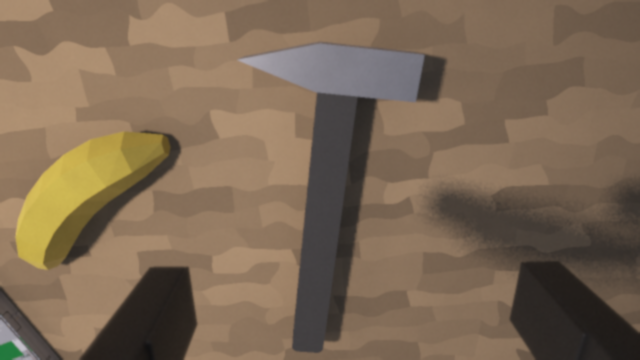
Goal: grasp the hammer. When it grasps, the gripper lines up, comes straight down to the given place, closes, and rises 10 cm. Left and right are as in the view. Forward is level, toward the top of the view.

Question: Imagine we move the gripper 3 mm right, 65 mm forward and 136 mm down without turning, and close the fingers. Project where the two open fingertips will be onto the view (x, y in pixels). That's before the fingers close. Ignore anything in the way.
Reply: [257, 28] and [422, 27]

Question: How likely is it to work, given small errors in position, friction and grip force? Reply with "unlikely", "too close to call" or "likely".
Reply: unlikely
